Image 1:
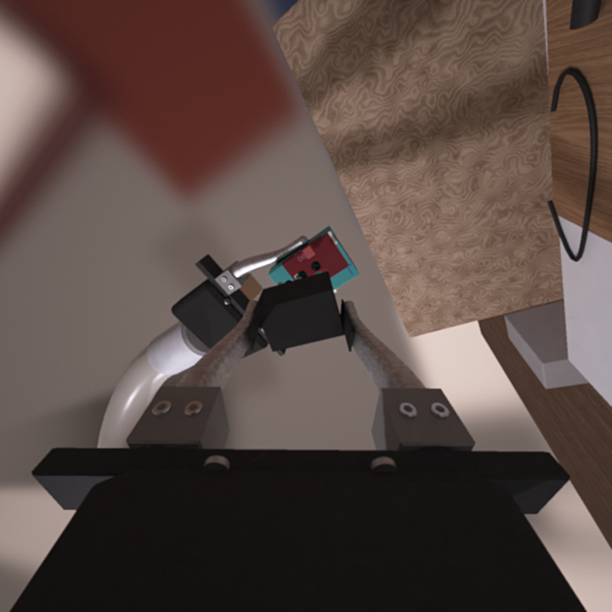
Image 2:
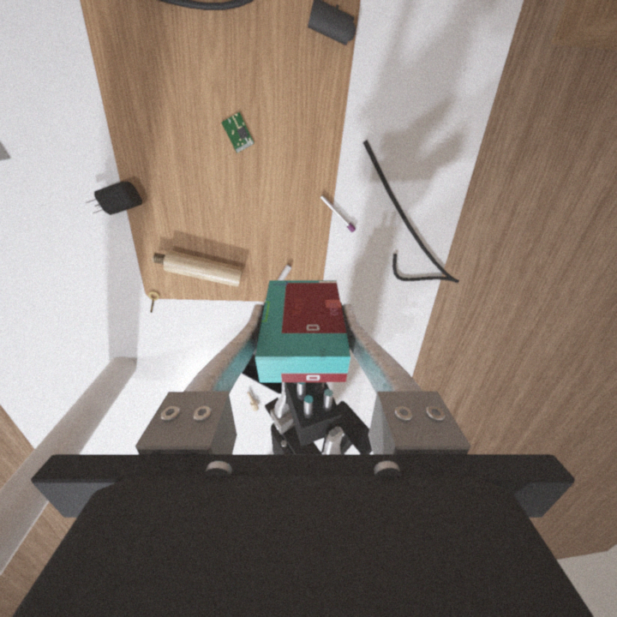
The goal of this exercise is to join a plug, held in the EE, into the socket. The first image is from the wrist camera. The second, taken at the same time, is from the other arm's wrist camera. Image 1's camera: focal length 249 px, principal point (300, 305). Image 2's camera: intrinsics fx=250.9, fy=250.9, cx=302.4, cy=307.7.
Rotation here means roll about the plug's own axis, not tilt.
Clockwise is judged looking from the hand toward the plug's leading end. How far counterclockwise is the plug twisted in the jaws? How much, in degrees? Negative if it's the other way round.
+17

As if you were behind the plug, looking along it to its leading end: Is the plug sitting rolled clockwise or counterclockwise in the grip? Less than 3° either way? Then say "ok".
counterclockwise

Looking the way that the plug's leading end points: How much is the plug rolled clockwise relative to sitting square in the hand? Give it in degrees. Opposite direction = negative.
-17
